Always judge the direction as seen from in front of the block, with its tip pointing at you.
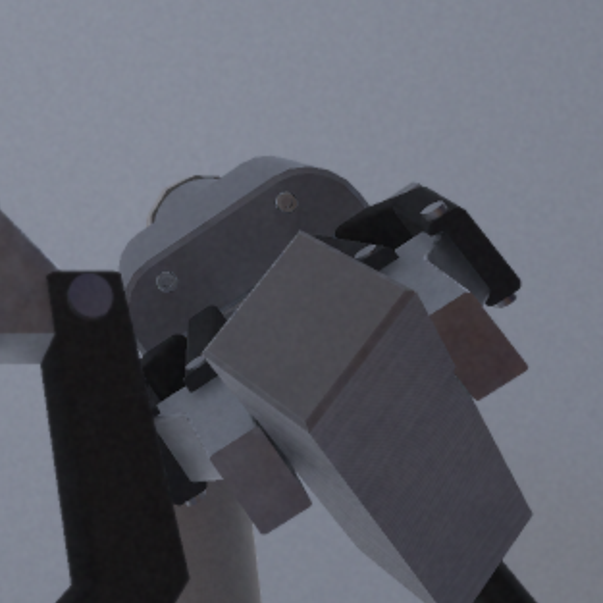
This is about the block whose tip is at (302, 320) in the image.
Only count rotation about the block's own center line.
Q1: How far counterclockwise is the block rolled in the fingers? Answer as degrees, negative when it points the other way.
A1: +20
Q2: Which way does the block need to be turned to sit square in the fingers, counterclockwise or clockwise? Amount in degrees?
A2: Clockwise, 20°
